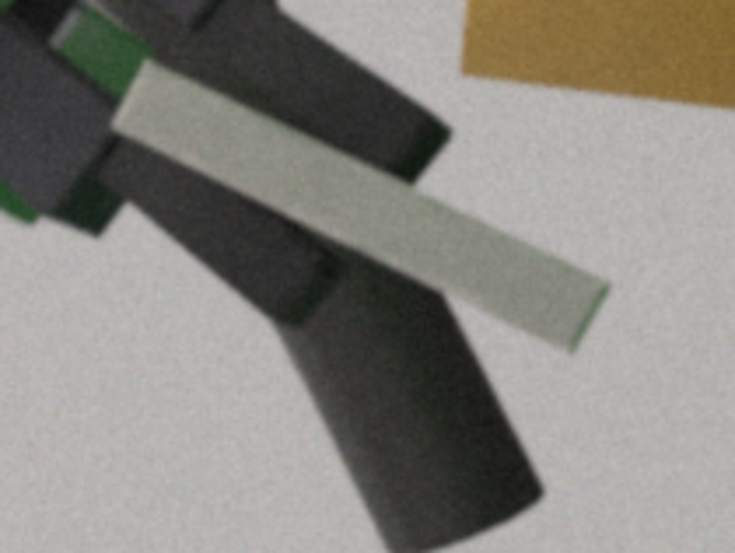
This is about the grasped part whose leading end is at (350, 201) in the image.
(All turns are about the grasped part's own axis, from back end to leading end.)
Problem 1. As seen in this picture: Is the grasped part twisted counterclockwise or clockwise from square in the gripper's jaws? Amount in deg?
counterclockwise, 10°
